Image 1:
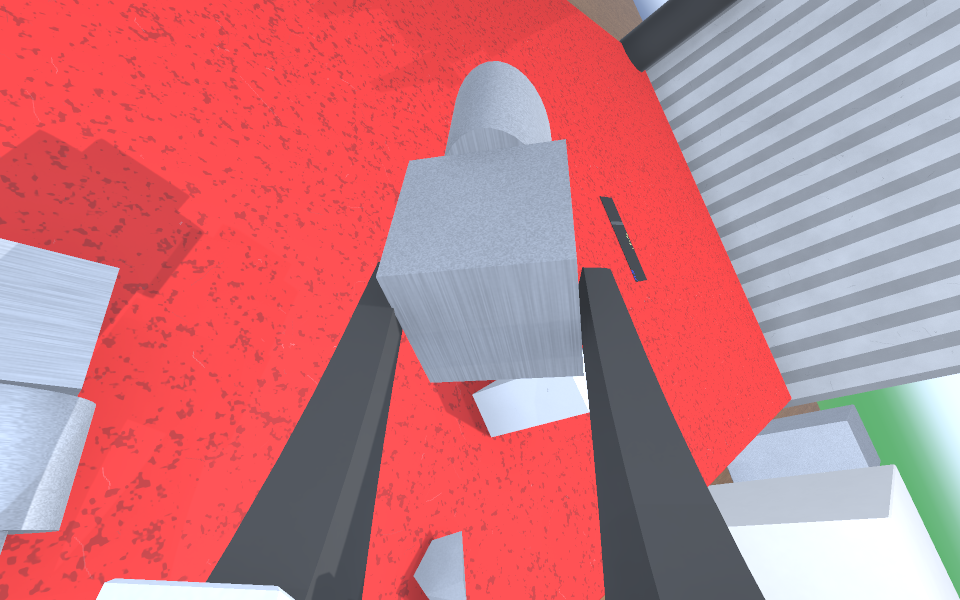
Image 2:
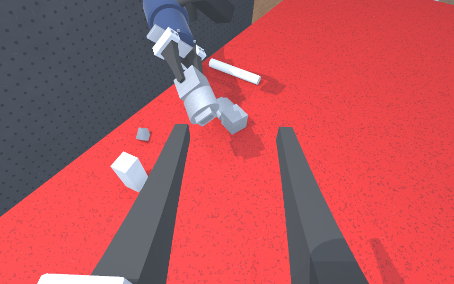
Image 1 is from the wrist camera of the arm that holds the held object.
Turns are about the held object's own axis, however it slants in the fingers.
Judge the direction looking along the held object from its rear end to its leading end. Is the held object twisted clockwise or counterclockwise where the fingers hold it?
counterclockwise

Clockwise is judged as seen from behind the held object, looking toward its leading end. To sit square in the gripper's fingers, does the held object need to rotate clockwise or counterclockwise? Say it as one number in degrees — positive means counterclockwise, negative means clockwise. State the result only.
-11

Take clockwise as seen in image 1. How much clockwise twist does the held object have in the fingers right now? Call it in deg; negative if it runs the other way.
-11
